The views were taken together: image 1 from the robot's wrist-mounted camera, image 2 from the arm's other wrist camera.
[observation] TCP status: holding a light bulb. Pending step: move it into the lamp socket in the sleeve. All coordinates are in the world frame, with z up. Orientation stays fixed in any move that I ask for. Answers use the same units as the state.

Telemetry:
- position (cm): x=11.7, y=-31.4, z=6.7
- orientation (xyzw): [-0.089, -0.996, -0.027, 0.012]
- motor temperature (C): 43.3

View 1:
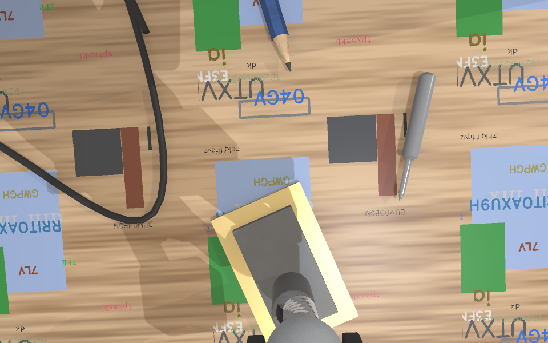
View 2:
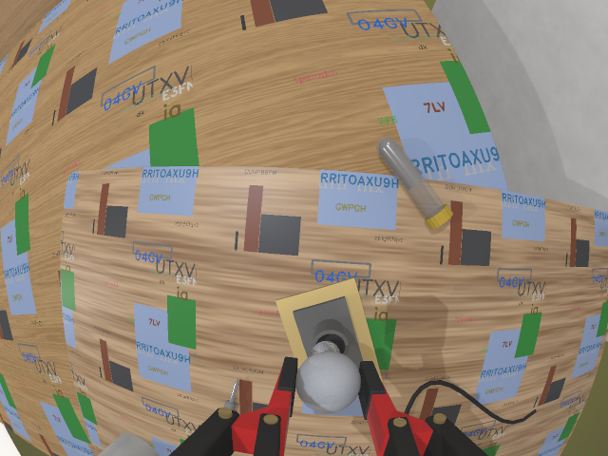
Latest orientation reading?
[-0.089, -0.996, -0.027, 0.012]
